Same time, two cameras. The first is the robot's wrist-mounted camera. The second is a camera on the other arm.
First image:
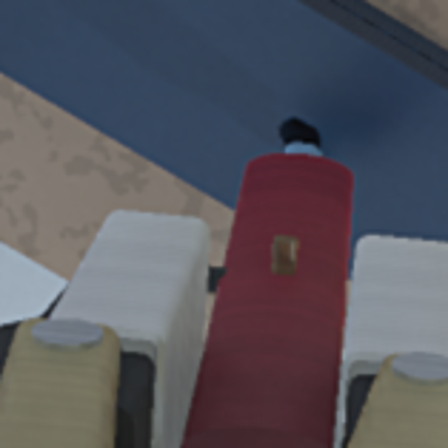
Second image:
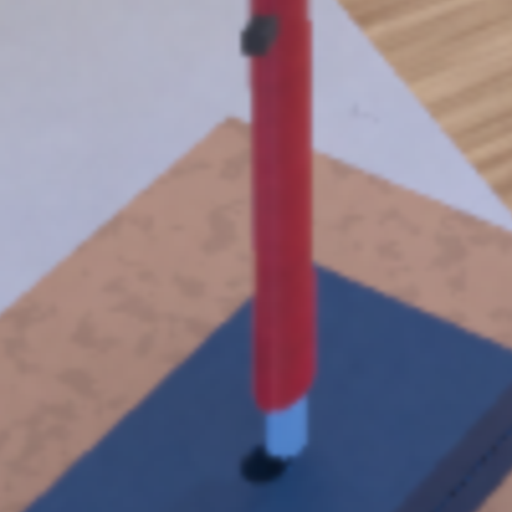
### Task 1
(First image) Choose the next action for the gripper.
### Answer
Swing the held insert's back end 14° left, pivoting on its leading end. Twist it 22° clockwise, as seen from its back end. Move the held insert 1 mm left and 2 mm toward the top of the picture. Then guide it straight in.
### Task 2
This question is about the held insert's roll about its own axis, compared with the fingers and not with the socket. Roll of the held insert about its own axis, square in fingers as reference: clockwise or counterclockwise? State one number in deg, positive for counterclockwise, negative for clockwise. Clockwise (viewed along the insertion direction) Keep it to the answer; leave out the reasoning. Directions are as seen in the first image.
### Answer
0
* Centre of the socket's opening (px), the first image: [299, 136]
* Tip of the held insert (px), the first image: [302, 156]
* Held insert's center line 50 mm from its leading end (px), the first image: [279, 308]
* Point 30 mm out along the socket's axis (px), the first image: [218, 220]
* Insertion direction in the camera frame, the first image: [0.19, -0.42, 0.89]
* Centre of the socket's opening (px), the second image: [264, 463]
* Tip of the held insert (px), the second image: [285, 445]
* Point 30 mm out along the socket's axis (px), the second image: [260, 215]
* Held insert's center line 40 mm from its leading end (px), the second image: [280, 45]
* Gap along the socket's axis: 2 mm
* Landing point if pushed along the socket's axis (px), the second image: [285, 458]
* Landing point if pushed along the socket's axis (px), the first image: [306, 152]
